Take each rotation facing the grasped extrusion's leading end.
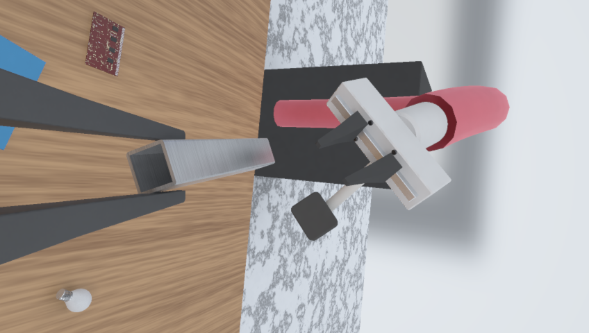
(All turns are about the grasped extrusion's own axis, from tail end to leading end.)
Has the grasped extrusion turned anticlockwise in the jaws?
No
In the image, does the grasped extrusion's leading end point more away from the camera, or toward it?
Away
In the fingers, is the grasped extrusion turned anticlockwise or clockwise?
Clockwise
